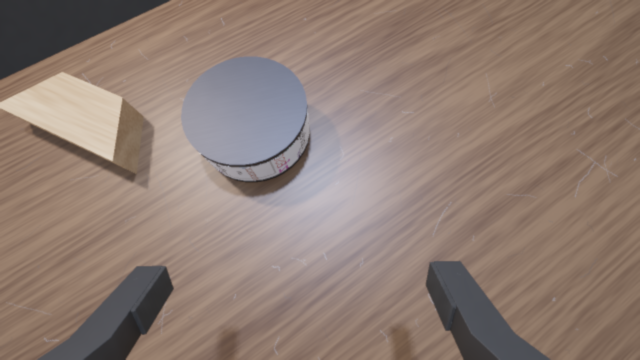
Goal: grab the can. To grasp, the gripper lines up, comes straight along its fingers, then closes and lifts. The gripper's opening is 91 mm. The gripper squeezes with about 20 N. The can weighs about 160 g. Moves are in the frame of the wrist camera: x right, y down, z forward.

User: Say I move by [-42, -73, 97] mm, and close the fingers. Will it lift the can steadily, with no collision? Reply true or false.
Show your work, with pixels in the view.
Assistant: Open fingertips: [186, 126] and [314, 123]
Their height above the table: 23 mm
Way in: clear.
The fingers overlap it by 22 mm from their tips.
Width at the pads: 83 mm
Once gripped, the pads press on it about 5° from head-on.
Weight: about 160 g
Center of mass: [250, 120]
The pads can hold that.
Answer: true
